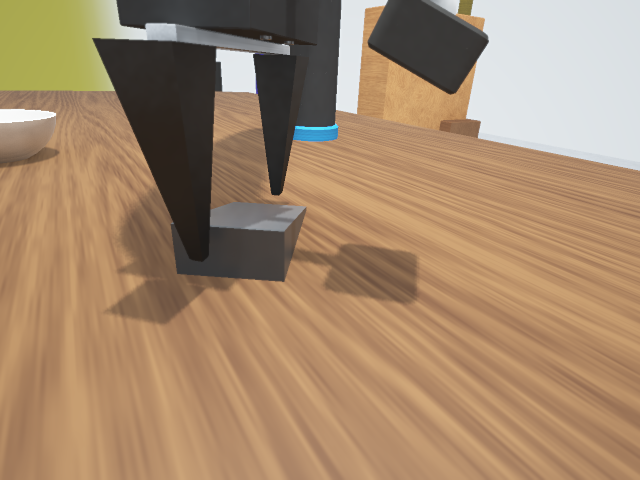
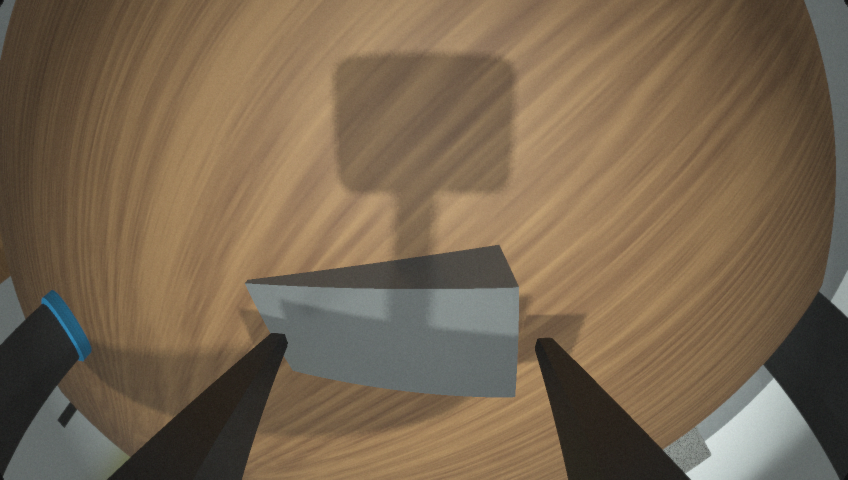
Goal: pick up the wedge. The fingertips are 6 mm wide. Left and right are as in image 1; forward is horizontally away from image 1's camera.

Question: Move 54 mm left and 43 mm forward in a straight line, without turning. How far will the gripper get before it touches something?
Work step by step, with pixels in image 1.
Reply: Path of the gripper's tip: (246, 220) to (180, 194)
Height above the table: 17 mm to 17 mm
After 18 mm, a finger hits the wedge at (170, 223).
Answer: About 18 mm
